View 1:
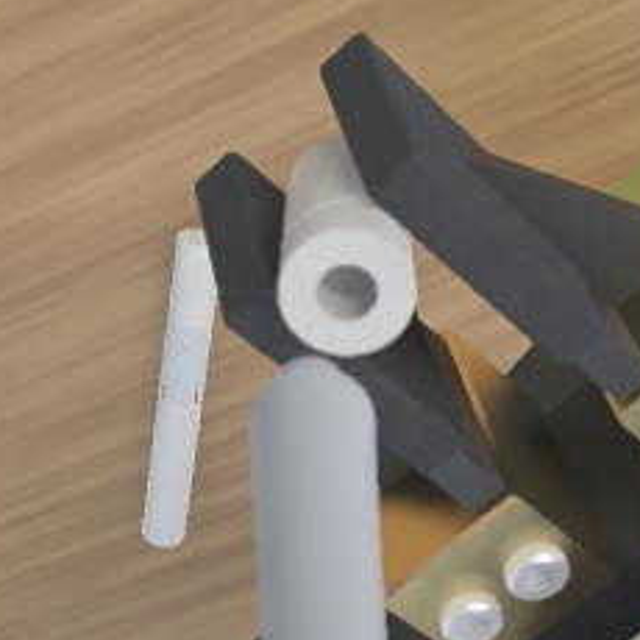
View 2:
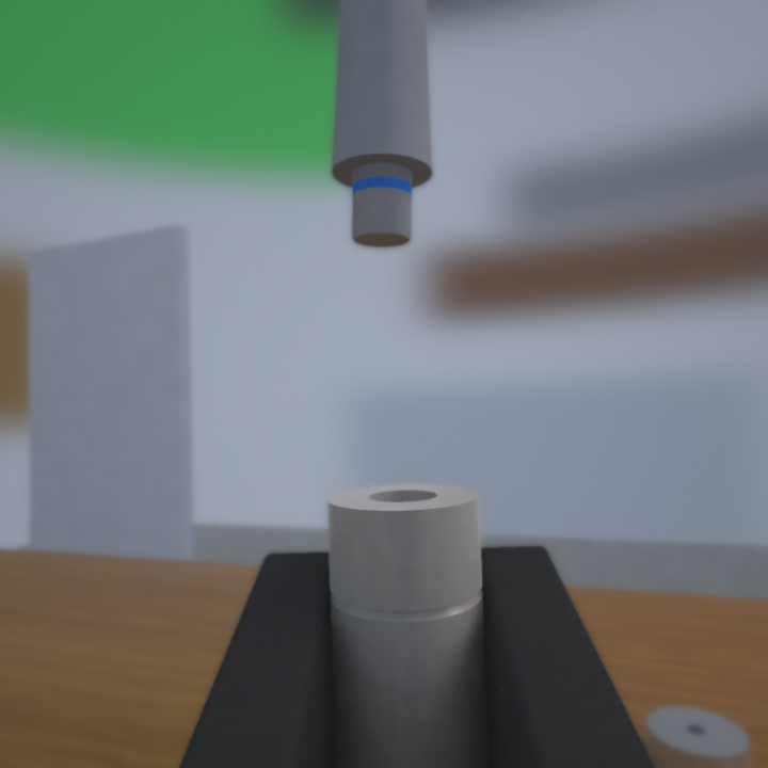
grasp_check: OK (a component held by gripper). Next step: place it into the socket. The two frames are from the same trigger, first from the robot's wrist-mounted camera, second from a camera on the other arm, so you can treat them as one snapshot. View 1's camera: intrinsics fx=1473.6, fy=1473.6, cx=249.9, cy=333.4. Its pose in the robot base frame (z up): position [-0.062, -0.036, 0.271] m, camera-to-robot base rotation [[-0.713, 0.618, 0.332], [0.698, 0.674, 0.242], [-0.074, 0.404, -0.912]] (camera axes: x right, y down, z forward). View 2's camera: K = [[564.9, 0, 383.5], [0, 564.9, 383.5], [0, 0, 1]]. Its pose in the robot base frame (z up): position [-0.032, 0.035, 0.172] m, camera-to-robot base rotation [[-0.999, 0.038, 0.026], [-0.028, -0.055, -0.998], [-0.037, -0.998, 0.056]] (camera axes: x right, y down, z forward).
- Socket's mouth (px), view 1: (347, 293)
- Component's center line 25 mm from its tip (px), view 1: (321, 610)
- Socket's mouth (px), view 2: (402, 495)
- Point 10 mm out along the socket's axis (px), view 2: (397, 352)
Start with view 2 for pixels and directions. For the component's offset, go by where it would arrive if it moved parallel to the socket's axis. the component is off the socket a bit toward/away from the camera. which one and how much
away, 2.8 mm
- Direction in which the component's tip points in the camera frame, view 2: [-0.01, 1.00, -0.01]
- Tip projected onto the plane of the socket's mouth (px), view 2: (390, 489)
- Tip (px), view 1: (309, 387)
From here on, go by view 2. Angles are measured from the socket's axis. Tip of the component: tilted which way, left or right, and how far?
2° to the left
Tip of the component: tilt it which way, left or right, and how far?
2° to the right
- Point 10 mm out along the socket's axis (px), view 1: (348, 349)
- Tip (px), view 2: (381, 240)
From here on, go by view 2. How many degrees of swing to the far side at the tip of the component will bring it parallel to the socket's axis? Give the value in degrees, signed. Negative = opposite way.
-1
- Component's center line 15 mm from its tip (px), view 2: (382, 43)
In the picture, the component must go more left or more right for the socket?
More right
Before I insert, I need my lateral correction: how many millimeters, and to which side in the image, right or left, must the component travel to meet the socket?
0.9 mm, right
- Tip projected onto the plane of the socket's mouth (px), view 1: (313, 275)
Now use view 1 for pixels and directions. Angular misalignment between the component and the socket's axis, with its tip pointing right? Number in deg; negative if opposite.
-2
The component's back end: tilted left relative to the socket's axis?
No
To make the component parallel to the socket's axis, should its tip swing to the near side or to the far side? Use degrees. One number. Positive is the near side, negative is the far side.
1
